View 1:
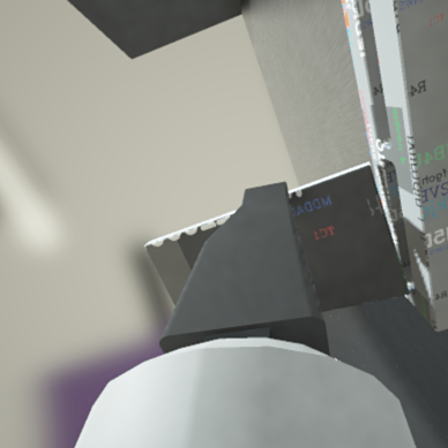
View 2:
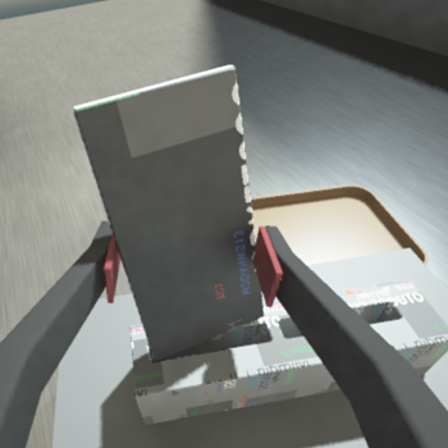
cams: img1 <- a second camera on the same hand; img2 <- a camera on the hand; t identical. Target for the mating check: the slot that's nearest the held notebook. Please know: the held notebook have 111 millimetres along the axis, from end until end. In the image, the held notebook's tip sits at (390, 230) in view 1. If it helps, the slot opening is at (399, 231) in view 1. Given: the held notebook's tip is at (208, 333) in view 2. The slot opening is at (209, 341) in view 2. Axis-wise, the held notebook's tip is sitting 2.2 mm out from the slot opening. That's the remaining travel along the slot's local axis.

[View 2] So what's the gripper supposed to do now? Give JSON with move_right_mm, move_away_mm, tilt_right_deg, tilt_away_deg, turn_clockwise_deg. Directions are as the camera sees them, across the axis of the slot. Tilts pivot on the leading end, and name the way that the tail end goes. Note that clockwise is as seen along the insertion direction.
{"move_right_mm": 0.6, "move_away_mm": -2.9, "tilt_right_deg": 10, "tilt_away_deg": -16, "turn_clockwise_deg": 12}

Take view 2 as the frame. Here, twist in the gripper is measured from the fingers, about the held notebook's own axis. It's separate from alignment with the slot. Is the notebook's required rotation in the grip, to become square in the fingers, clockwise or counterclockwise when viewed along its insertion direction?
Clockwise

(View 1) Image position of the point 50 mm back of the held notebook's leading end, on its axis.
(276, 261)

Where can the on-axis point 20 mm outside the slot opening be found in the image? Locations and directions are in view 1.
(349, 248)

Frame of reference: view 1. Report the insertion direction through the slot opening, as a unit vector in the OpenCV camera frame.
[0.94, -0.33, -0.07]

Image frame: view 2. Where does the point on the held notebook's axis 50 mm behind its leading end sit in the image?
(188, 243)

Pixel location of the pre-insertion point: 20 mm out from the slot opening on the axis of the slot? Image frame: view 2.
(209, 318)

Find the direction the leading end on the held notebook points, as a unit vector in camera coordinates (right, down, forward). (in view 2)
[0.22, 0.87, 0.44]

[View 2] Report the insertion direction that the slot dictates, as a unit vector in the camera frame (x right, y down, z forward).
[0.08, 0.72, 0.69]

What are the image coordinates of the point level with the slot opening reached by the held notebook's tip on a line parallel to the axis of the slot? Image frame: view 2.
(208, 335)

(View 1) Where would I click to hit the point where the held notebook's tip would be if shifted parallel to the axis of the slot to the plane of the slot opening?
(395, 228)

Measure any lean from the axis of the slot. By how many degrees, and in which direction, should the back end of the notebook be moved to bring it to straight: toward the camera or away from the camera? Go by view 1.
18°, toward the camera

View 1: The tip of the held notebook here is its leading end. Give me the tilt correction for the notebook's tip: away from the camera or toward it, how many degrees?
Away from the camera, 18°

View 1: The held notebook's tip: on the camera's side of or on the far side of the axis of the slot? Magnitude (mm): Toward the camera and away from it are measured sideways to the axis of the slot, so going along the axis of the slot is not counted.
Far side, 2.4 mm

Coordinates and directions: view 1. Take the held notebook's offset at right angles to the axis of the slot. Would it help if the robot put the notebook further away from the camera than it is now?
No
